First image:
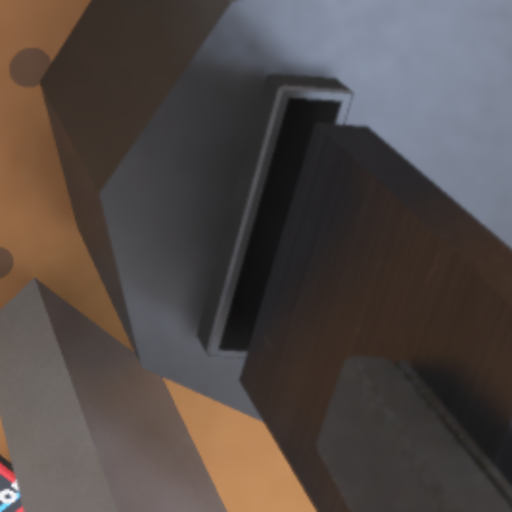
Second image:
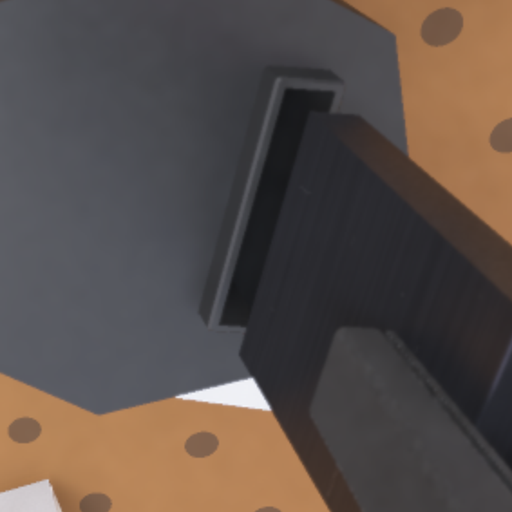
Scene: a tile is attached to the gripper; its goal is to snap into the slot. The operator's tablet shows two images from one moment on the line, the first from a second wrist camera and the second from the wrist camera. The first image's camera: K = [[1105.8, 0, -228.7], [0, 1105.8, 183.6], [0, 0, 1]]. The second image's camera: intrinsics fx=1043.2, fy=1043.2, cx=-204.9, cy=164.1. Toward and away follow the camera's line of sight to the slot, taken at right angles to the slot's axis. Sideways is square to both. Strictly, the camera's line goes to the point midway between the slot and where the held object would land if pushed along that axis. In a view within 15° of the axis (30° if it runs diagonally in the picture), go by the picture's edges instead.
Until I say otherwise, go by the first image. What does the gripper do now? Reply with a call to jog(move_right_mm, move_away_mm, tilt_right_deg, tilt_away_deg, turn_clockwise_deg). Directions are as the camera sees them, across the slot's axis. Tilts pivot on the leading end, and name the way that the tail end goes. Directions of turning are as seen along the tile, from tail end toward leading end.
jog(0.0, 0.0, 0, 0, 0)

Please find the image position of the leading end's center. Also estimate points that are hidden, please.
[298, 259]

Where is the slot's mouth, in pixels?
[276, 232]

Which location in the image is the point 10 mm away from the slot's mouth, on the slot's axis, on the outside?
[305, 267]

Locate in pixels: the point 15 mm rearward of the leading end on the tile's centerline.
[348, 321]

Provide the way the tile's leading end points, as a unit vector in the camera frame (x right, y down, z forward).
[0.03, -0.44, 0.90]

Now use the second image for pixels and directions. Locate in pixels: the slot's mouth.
[273, 214]

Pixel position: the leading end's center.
[294, 240]

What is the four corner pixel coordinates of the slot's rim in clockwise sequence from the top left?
[285, 87], [336, 91], [263, 328], [218, 325]

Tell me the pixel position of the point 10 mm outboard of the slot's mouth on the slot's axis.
[300, 248]

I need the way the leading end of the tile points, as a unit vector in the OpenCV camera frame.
[0.04, -0.43, 0.90]

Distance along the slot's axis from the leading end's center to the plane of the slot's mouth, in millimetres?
7.8 mm

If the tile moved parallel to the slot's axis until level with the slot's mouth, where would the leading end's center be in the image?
[273, 214]

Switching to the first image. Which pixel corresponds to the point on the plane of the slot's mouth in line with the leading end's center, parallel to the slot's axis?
[276, 232]
